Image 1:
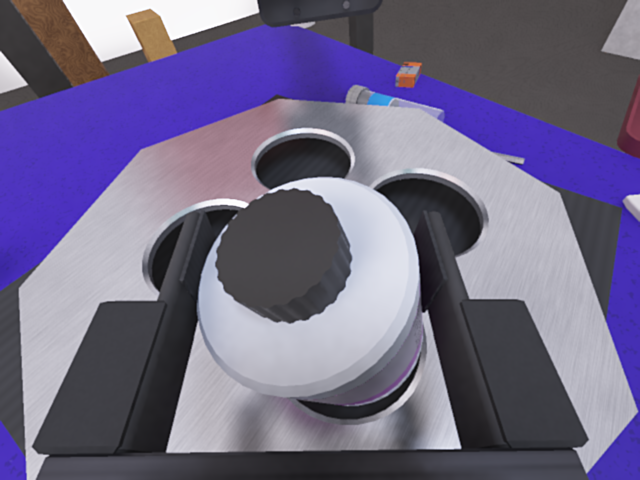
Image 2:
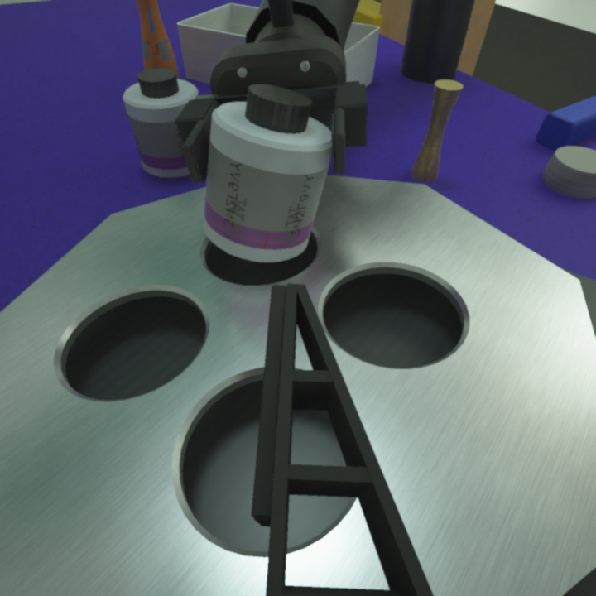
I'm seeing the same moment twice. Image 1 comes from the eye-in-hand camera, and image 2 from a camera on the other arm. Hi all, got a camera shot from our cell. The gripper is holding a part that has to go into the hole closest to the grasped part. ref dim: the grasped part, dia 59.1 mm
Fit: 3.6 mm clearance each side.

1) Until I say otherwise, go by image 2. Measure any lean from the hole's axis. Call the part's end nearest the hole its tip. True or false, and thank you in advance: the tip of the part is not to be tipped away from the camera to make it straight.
False

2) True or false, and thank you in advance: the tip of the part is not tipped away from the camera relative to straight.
True

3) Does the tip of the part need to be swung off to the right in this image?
Yes.

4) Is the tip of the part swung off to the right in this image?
No.

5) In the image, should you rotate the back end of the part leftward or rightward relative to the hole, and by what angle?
Leftward, 16°

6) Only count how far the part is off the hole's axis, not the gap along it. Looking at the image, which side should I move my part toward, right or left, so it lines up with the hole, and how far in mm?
Right, 1.6 mm

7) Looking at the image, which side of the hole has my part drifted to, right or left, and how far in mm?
Left, 1.6 mm

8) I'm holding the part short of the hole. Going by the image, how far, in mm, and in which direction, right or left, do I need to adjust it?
1.6 mm, right
